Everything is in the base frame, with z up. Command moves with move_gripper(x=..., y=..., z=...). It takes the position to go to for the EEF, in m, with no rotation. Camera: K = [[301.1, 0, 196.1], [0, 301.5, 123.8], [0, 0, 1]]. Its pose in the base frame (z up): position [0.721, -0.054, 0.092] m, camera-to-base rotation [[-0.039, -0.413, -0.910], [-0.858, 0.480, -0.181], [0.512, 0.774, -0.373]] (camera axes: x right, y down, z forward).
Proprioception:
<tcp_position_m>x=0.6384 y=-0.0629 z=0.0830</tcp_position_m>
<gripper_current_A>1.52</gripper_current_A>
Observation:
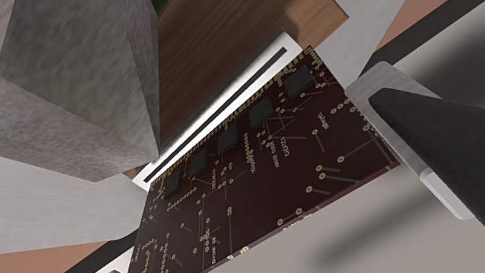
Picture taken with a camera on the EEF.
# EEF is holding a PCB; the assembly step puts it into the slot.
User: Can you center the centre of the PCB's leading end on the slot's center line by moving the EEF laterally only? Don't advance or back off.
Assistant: move_gripper(x=0.6348, y=-0.0571, z=0.0823)
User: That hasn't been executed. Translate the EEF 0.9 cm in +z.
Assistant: move_gripper(x=0.6384, y=-0.0629, z=0.0920)
